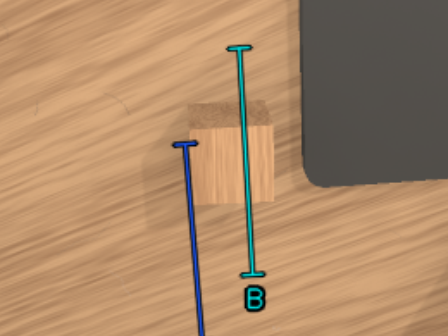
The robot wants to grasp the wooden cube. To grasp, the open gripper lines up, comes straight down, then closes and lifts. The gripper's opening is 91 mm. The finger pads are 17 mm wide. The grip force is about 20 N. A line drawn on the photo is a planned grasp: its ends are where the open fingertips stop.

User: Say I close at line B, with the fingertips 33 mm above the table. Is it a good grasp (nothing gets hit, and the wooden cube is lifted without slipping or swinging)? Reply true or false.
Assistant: false
